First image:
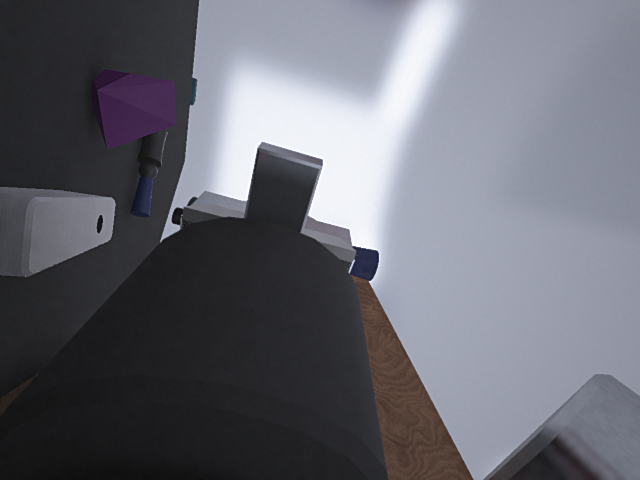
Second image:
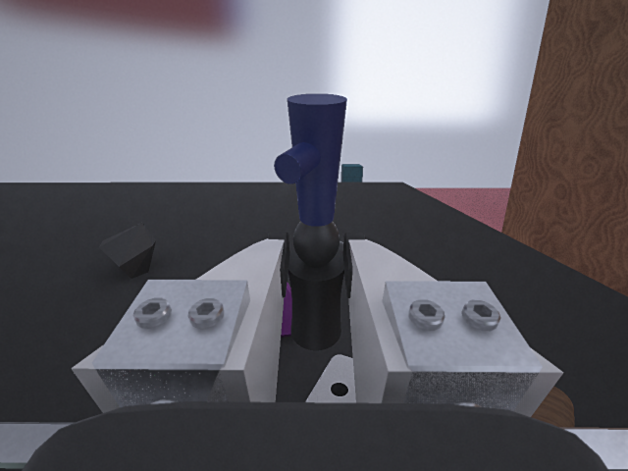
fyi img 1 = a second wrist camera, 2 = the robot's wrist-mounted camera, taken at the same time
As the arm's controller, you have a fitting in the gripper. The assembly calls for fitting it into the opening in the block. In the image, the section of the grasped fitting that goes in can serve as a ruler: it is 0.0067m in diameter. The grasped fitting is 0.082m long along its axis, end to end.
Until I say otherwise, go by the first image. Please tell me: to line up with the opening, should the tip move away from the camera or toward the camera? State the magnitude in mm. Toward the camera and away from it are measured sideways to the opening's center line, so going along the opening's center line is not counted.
away, 7.0 mm
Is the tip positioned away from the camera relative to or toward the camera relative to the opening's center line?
toward
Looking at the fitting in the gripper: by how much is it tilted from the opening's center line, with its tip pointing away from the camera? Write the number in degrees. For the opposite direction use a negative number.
13.0
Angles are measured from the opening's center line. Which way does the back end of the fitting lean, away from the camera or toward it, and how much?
Toward the camera, 13.0 degrees.
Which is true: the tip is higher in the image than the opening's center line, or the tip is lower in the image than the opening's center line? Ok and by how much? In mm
higher, 7.0 mm
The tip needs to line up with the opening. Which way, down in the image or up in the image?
down
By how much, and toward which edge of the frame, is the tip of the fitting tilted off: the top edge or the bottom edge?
7.1° toward the top edge
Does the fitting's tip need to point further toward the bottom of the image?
Yes
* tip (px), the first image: x=174, y=215
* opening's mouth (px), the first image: x=99, y=224
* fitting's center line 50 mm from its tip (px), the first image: x=299, y=247
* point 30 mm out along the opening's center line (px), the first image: x=185, y=234
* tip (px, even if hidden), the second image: x=316, y=339
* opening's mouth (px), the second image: x=339, y=389
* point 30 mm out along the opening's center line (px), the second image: x=341, y=325
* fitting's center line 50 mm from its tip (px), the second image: x=316, y=221
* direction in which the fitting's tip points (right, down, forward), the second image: [0.00, 0.83, 0.55]
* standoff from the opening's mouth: 25.8 mm
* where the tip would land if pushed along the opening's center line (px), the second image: x=315, y=394
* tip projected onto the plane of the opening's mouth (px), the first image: x=96, y=204
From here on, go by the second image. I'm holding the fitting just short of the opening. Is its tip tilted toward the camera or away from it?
Away from the camera.
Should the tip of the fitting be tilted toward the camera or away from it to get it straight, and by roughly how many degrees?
Toward the camera, 14.8°
